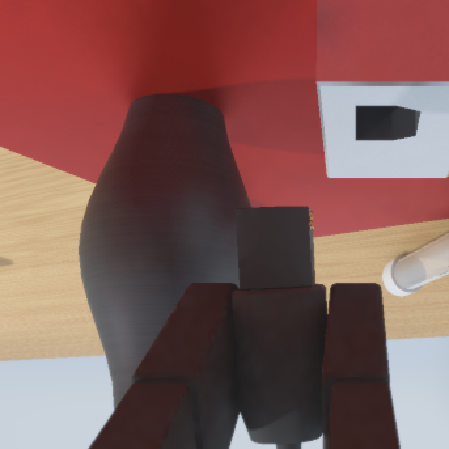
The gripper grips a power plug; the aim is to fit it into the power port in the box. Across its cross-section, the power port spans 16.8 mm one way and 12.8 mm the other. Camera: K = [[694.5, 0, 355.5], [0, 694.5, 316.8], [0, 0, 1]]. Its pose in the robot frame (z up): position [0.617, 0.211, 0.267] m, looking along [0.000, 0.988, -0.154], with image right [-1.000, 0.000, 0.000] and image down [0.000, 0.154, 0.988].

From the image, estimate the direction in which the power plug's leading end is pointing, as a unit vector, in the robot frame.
[0.04, -0.24, -0.97]
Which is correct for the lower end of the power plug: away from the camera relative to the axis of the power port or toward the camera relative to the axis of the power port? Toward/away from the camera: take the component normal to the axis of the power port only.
Toward
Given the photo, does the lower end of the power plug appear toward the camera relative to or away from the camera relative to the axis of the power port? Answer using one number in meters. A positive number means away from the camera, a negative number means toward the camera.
-0.013
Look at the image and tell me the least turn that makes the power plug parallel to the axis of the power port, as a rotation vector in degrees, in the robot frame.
[14, 2, 0]
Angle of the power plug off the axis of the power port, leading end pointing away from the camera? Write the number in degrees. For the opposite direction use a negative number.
-14
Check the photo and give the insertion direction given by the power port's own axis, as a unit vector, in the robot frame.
[0.00, 0.00, -1.00]
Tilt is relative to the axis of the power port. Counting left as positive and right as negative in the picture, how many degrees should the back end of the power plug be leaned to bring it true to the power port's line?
3°
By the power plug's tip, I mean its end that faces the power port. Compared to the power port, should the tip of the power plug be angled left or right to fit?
Right.
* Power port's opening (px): (386, 124)
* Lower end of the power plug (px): (276, 209)
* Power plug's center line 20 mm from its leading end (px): (282, 321)
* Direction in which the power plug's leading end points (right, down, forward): [-0.04, -0.99, -0.09]
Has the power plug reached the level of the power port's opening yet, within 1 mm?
No
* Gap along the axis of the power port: 0.022 m
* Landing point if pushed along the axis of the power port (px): (278, 92)
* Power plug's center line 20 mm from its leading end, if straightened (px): (274, 320)
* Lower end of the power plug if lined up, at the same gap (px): (387, 230)
